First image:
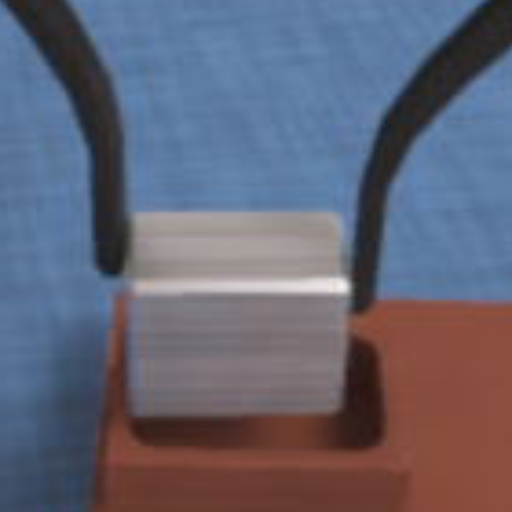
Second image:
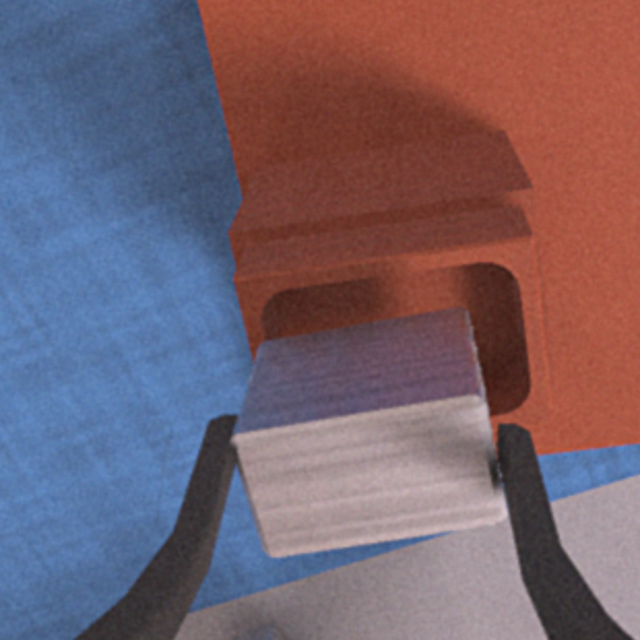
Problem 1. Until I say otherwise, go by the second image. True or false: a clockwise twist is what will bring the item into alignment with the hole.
True
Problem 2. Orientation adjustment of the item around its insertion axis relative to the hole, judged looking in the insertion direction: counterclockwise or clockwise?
clockwise
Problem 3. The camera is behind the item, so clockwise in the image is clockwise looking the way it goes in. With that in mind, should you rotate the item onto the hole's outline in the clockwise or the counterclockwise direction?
Rotate it in the clockwise direction.
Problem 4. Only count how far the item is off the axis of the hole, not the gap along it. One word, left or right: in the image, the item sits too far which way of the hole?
left
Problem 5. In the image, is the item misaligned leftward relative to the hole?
Yes
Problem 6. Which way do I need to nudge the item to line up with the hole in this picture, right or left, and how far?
Right, 2.9 mm
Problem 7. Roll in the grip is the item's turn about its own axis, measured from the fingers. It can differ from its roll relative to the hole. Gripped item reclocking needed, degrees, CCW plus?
-14°
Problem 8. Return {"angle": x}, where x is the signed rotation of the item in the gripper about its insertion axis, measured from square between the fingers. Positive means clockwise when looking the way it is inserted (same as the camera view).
{"angle": -14}
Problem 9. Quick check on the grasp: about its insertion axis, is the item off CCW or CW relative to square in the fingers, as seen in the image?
CCW
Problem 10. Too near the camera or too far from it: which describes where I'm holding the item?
Too far from it.
